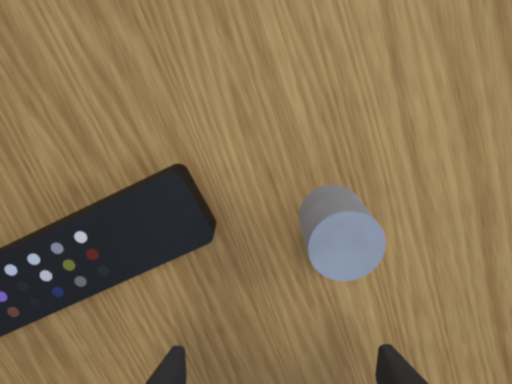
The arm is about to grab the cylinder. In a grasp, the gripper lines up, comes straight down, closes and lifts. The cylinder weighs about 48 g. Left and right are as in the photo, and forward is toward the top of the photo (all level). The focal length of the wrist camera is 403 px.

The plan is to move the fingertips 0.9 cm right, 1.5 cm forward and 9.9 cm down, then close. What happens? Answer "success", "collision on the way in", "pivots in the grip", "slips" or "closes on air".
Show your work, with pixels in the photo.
Open fingertips: (227, 214) and (343, 213)
Their height above the table: 1.8 cm
Way in: a finger hits the cylinder at (355, 222).
Answer: collision on the way in

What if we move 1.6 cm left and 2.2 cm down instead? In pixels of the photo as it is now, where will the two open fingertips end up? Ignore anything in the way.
(152, 322) and (318, 321)

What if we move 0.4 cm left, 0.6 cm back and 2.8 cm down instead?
(188, 325) and (346, 324)

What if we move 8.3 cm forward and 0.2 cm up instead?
(167, 116) and (407, 116)

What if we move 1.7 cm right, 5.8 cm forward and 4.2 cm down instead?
(236, 165) and (402, 164)

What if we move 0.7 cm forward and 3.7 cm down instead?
(198, 285) and (352, 285)

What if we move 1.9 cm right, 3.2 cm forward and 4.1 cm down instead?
(244, 227) and (401, 226)
